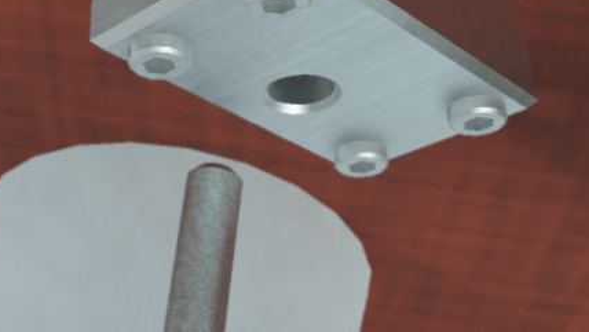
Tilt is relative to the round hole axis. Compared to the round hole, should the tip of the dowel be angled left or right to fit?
Left.
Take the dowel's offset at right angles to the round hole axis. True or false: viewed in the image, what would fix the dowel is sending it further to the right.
True
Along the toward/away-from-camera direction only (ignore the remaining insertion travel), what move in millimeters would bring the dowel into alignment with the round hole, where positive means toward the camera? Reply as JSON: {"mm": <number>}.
{"mm": 10.4}
